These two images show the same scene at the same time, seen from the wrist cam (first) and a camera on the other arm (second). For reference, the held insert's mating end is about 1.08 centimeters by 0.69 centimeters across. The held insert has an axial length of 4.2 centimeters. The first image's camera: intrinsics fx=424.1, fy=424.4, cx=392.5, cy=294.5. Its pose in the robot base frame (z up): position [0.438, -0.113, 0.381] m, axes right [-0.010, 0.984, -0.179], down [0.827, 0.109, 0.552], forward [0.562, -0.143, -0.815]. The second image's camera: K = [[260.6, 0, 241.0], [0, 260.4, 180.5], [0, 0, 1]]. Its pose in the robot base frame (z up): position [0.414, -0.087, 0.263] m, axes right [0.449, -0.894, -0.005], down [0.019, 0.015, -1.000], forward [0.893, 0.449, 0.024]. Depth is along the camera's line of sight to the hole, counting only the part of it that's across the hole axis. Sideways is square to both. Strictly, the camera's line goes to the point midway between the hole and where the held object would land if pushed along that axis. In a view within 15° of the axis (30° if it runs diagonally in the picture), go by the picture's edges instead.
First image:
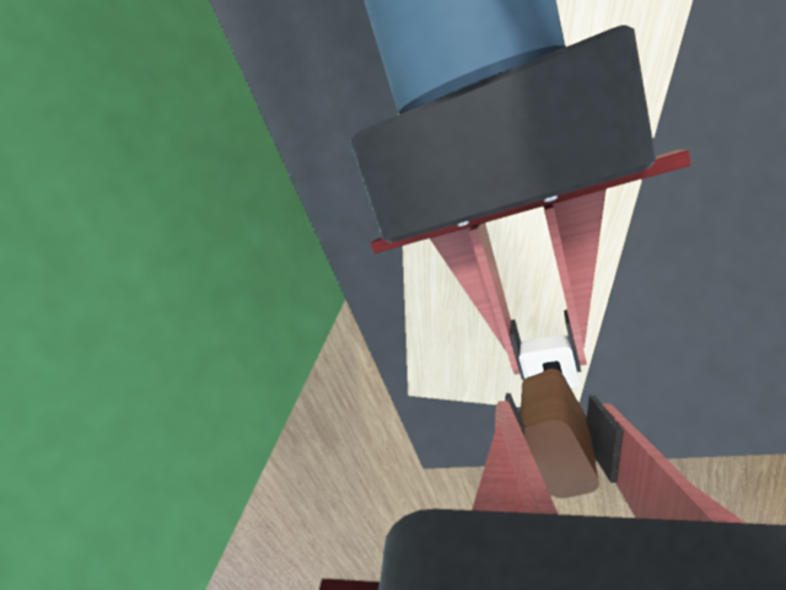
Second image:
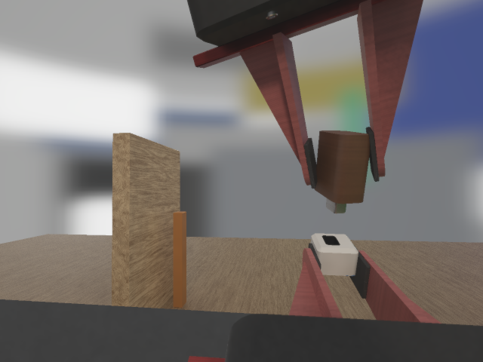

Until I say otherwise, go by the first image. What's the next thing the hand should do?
Roll the held insert 13° clockwise, as seen from its tail end. Shift the held insert 2 mm farther from the camera. Then slide it straight in.

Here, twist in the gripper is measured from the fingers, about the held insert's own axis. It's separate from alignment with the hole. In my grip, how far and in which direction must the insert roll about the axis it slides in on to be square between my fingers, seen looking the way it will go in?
31° clockwise

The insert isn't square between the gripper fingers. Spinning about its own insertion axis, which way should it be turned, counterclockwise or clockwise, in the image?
clockwise
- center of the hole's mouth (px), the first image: (553, 373)
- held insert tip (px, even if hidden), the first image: (553, 391)
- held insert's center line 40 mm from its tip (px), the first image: (557, 455)
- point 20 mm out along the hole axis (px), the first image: (554, 396)
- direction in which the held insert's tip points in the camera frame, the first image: [0.31, -0.31, 0.90]
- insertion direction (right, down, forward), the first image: [0.31, -0.31, 0.90]
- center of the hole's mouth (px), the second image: (330, 240)
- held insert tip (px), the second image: (335, 209)
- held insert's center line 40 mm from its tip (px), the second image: (343, 137)
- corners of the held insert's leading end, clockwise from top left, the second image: (325, 207), (336, 206), (345, 213), (334, 213)
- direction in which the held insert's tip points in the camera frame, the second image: [-0.01, 0.97, 0.26]
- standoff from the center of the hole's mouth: 20 mm
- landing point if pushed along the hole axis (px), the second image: (331, 242)
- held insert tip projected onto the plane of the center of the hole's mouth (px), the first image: (552, 368)
